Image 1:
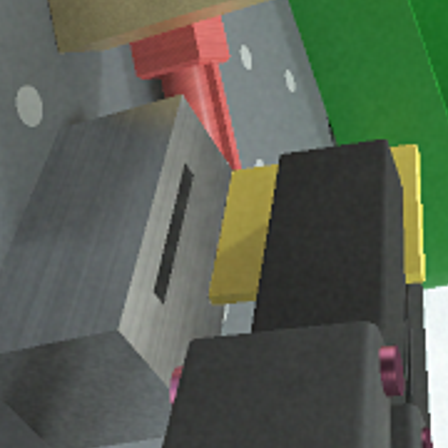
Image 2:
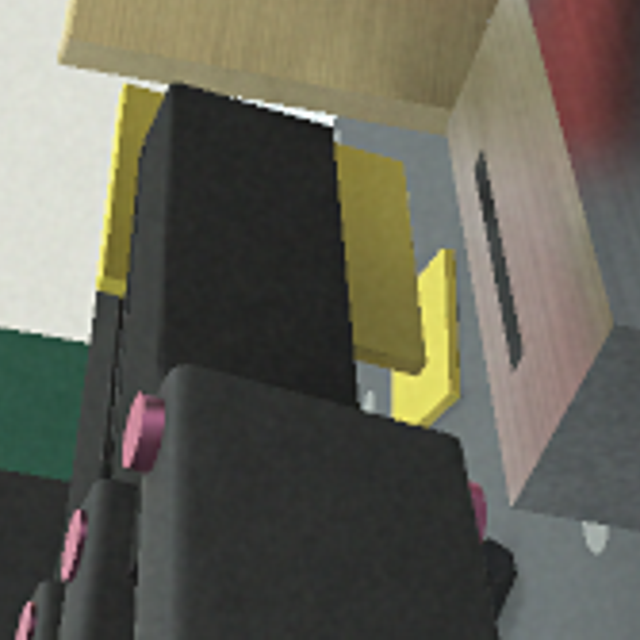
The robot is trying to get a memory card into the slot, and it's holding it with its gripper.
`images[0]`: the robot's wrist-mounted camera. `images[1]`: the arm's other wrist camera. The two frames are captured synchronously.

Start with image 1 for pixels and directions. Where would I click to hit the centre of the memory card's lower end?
(222, 233)
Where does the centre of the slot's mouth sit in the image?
(175, 228)
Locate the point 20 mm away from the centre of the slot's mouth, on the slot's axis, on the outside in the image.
(284, 203)
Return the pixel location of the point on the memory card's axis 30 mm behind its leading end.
(407, 209)
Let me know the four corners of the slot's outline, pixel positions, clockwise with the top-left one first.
(184, 162), (193, 175), (163, 305), (153, 292)
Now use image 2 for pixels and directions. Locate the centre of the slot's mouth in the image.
(496, 252)
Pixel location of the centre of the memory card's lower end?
(411, 262)
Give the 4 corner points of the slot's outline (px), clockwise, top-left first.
(483, 147), (524, 352), (512, 374), (473, 168)
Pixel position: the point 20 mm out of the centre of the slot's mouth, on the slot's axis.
(307, 217)
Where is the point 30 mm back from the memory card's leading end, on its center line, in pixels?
(129, 183)
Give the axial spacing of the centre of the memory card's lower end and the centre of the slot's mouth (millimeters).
9.4 mm
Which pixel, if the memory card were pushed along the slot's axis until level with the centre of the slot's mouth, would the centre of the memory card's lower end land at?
(501, 278)
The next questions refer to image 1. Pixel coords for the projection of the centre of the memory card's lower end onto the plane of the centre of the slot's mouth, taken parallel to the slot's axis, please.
(171, 245)
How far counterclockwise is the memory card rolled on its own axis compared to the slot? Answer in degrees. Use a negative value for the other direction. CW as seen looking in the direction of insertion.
-1
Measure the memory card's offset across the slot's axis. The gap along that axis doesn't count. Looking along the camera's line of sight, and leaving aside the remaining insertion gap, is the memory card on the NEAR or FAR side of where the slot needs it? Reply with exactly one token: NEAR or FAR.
NEAR
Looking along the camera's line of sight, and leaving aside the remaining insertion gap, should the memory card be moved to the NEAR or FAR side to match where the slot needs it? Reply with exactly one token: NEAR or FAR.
FAR
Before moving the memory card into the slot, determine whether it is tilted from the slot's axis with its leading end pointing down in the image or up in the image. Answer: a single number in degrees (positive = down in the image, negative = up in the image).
-5
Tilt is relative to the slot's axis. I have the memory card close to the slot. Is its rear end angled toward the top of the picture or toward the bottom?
Bottom
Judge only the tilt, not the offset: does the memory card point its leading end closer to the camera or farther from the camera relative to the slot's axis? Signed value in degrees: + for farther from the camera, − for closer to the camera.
-5
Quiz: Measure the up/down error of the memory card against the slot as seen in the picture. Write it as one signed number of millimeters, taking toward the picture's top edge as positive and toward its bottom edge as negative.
-2.3 mm
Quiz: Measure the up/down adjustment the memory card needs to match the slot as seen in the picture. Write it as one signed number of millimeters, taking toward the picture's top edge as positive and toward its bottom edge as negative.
+2.3 mm
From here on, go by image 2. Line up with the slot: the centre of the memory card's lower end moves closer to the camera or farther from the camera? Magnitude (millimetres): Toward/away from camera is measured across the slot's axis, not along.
Farther, 2.0 mm
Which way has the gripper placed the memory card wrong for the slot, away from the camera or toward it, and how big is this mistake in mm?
Toward the camera, 2.0 mm.
